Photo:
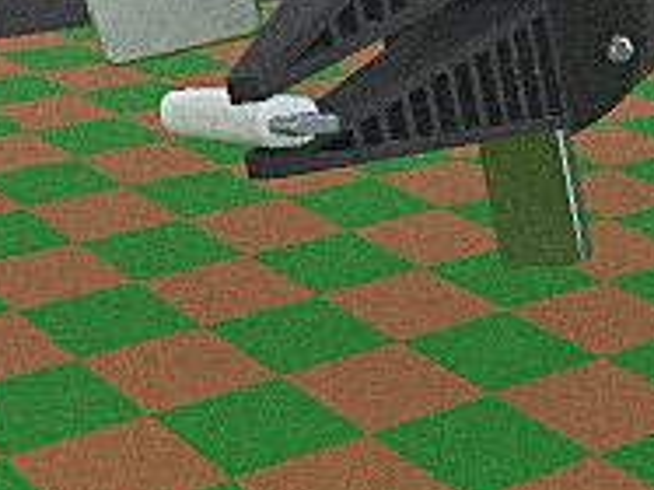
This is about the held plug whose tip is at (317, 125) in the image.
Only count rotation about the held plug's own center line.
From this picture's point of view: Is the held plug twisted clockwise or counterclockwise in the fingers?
clockwise
